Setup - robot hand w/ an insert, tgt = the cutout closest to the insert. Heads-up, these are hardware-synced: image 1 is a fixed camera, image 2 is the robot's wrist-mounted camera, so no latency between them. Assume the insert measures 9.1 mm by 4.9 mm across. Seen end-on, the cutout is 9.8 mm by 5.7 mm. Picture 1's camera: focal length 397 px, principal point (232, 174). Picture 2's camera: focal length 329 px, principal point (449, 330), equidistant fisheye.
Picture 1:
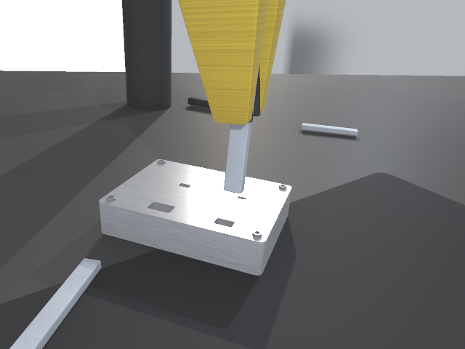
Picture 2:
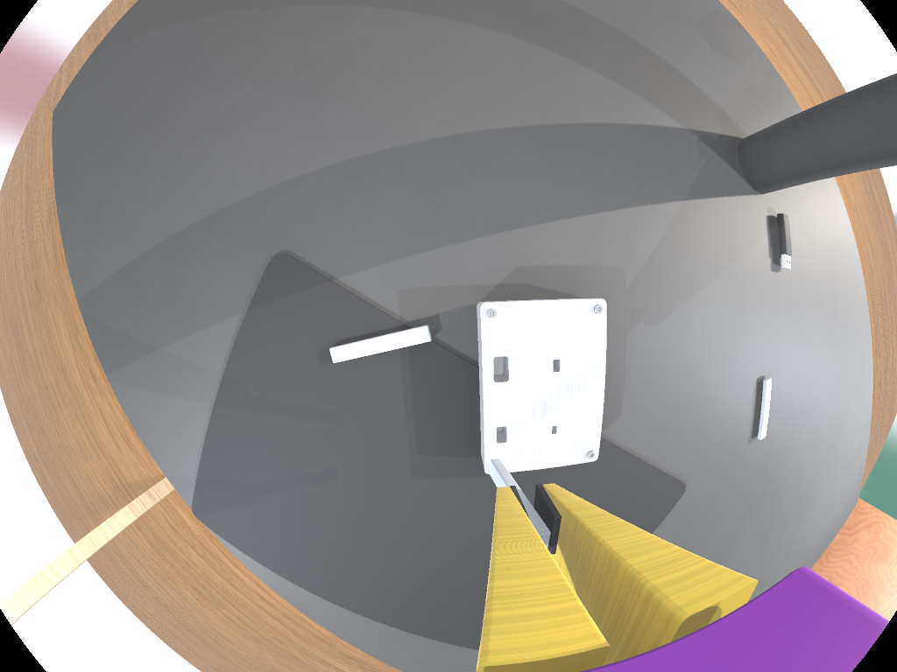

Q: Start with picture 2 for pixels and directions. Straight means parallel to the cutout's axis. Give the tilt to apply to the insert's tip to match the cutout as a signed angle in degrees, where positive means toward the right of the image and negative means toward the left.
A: +9°
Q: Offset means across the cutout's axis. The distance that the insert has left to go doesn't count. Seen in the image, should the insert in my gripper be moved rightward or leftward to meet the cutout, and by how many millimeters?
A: Rightward, 8.4 mm
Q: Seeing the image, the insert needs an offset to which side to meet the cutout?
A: The right
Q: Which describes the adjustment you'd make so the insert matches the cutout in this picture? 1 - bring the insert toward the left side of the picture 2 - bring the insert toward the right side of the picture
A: 2
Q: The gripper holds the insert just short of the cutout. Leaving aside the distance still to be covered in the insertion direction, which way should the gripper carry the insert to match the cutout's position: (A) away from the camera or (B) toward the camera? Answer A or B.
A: B
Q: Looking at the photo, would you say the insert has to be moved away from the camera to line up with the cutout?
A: No
